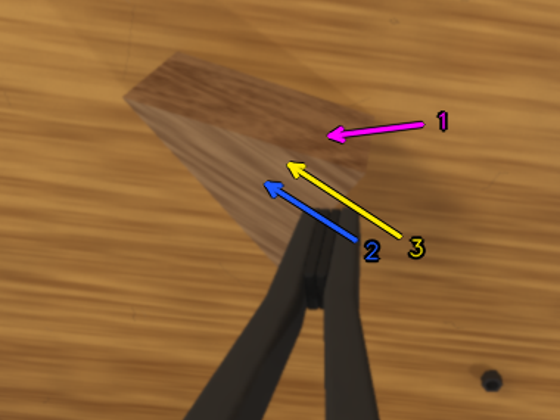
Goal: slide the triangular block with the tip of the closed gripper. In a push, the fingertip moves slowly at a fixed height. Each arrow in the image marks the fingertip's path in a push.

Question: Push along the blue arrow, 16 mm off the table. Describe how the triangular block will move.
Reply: It slides, and turns clockwise by about 35° (seen from above).
